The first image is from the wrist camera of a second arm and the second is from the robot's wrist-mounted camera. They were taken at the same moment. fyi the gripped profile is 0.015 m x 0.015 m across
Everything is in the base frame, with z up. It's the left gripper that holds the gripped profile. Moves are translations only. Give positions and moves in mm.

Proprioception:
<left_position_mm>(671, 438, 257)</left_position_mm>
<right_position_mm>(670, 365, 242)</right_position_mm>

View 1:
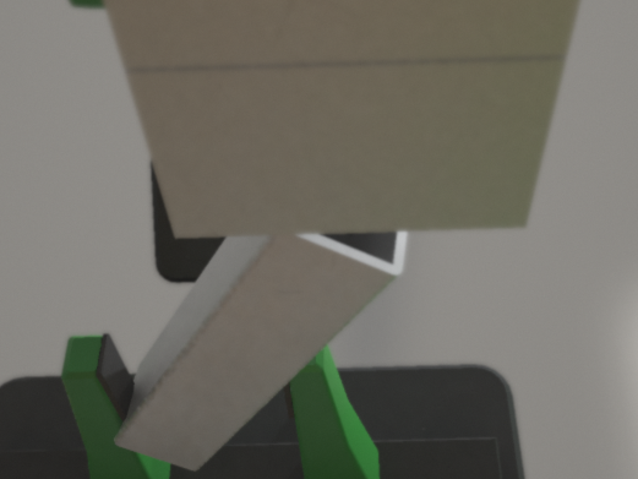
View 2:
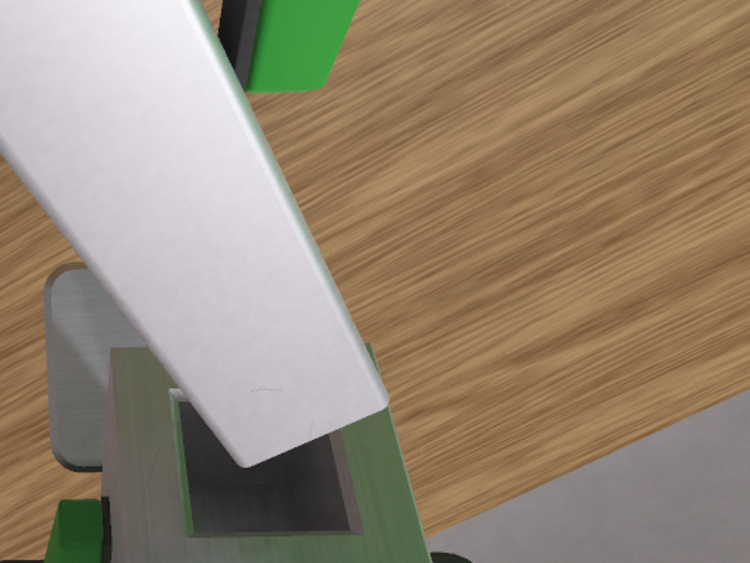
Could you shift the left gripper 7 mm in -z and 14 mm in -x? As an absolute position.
(657, 438, 250)
